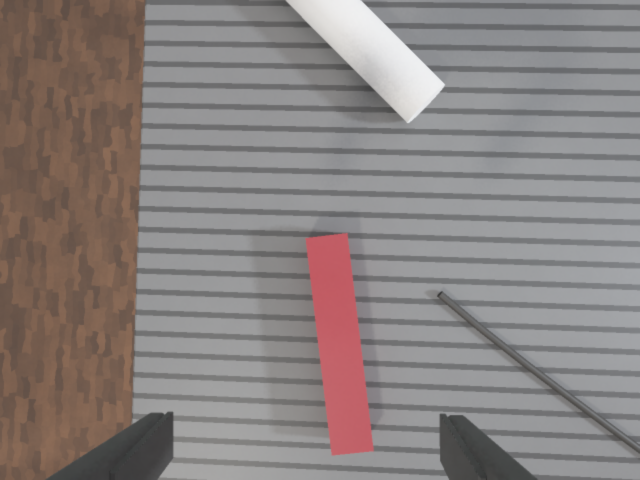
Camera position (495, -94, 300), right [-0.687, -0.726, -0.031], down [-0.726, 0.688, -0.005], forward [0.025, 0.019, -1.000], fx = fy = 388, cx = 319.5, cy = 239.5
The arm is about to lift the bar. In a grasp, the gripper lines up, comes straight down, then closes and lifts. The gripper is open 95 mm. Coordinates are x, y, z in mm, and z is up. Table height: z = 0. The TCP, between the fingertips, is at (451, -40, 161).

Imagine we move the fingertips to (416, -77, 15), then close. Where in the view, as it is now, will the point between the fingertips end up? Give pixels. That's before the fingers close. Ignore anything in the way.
(390, 336)

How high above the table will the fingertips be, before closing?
15 mm

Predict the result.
A finger hits the bar on the way in.

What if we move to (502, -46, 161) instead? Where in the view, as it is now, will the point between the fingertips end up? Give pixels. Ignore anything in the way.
(221, 319)

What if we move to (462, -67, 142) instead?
(338, 345)

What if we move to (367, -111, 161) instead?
(618, 476)
